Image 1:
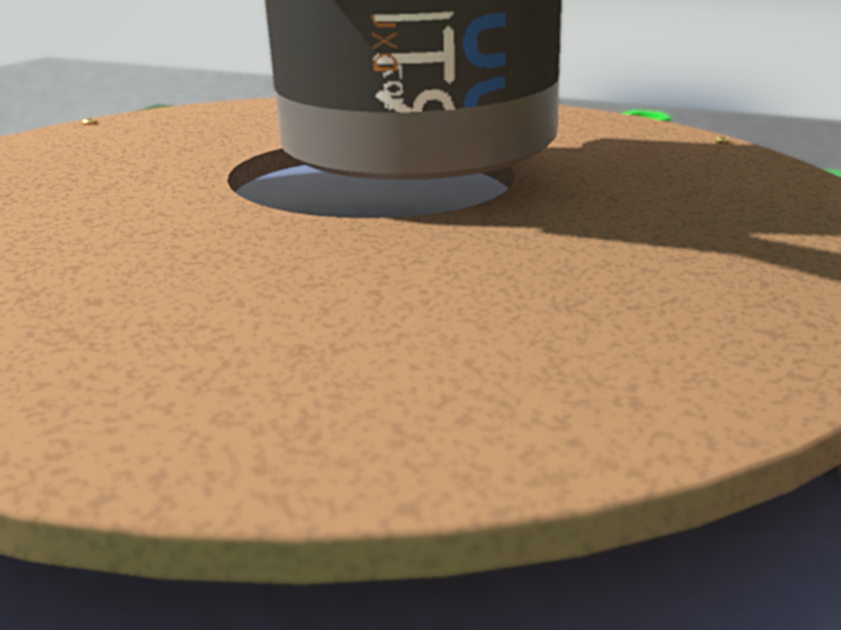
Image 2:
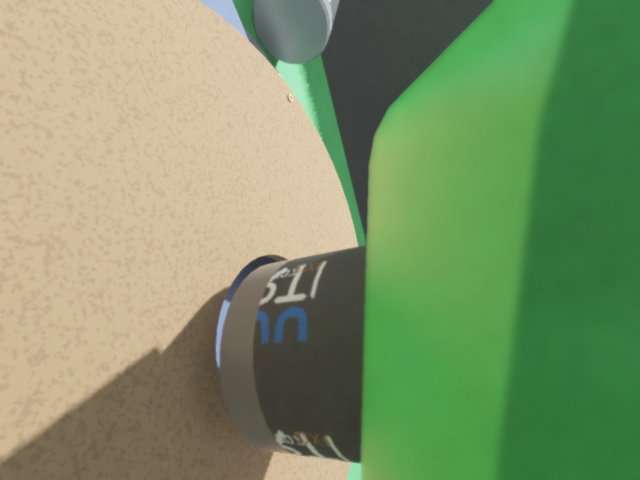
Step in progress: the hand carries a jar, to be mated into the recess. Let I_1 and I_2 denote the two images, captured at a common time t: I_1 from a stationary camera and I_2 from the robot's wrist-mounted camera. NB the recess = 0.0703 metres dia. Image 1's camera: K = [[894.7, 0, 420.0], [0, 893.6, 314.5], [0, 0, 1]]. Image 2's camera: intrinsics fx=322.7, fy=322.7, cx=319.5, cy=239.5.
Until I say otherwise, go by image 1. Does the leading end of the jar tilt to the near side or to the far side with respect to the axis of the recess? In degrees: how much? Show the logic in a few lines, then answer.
Leading end at (418, 139)
20 mm back along its center line: (415, 52)
If it were straight, that would be at (419, 51)
The difference has a component of 0.4 px to the near side
At about 0.69 px/mm, that's 0.4 / 0.69 = 0.6 mm
Its tail end leans asin(0.6 / 20) = 2° that way, so its leading end points to the far side
=> Far side, 2°
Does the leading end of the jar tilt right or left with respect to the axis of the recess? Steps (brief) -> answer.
Leading end at (418, 139)
20 mm back along its center line: (415, 52)
If it were straight, that would be at (419, 51)
The difference has a component of 3.5 px left
At about 4.44 px/mm, that's 3.5 / 4.44 = 0.8 mm
Its tail end leans asin(0.8 / 20) = 2° that way, so its leading end points right
=> Right
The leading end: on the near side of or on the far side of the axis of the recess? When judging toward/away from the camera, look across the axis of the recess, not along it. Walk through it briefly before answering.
Image 1: leading end at (418, 139), recess at (372, 172)
Image 2: leading end at (279, 349), recess at (278, 335)
Let g be the gap along the axis, d the offset away from image 1's camera, and s the offset to the right in image 1
s ≈ 11.3 mm
In image 1 it looks 7.5 mm out along the axis: 0.96 g + 0.27 d - 0.01 s = 7.5
In image 2 it looks 4.8 mm across the axis (down is positive): 0.58 d + 0.82 s = 4.8
Solving: g = 10.1 mm, d = -7.7 mm
=> Near side
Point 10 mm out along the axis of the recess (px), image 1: (371, 132)
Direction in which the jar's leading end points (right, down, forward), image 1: [0.04, 0.89, 0.45]
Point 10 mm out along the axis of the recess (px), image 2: (298, 335)
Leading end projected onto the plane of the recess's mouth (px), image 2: (258, 348)
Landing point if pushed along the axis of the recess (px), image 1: (418, 181)
